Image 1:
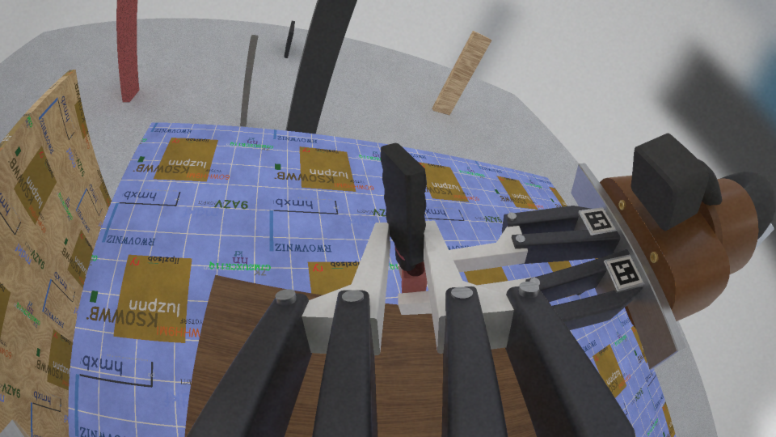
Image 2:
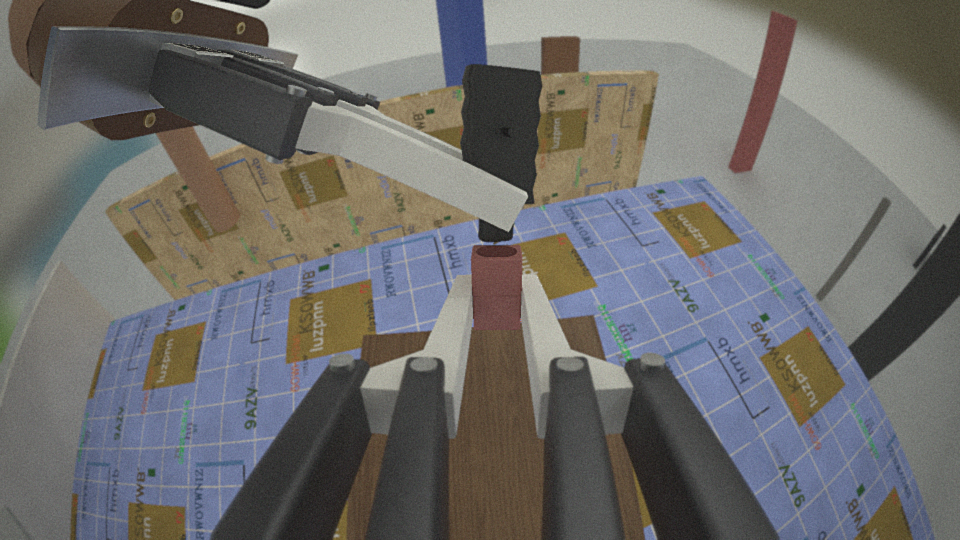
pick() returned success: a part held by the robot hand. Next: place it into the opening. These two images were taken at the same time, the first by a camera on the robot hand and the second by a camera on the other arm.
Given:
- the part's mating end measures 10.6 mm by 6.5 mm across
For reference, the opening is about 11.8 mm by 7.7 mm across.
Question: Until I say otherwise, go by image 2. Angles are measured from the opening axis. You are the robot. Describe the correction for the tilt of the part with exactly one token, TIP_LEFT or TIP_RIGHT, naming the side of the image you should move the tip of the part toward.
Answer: TIP_RIGHT

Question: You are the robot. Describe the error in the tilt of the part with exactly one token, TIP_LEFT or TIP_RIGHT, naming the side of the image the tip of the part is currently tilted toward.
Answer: TIP_LEFT

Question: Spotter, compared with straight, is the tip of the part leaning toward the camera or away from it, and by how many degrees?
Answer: Toward the camera, 3°

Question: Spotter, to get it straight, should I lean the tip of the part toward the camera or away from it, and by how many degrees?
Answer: Away from the camera, 3°

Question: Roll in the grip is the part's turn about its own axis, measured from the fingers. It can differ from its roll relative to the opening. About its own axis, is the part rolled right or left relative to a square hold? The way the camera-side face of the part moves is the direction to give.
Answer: Right

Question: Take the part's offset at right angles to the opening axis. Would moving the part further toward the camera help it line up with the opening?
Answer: Yes

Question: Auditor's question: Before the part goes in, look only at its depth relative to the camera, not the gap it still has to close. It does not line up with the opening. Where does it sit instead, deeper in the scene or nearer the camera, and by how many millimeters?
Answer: Deeper in the scene, 4 mm

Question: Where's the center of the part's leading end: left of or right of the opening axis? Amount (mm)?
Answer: 0 mm

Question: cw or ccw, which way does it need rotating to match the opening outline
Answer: cw
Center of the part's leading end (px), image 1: (405, 261)
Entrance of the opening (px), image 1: (415, 264)
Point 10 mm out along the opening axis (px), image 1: (416, 249)
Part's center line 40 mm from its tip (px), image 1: (402, 180)
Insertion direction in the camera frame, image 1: [0.01, 0.71, 0.71]
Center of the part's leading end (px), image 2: (495, 238)
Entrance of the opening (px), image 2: (496, 251)
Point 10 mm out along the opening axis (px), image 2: (496, 217)
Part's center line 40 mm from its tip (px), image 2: (502, 98)
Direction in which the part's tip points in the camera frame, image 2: [-0.04, 0.91, 0.41]
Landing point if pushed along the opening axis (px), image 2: (495, 245)
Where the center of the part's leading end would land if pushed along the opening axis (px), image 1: (405, 265)

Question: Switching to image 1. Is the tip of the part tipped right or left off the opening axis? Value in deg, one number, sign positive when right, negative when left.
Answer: 3

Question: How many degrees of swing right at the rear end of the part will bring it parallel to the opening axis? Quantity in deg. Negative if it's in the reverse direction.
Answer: 3
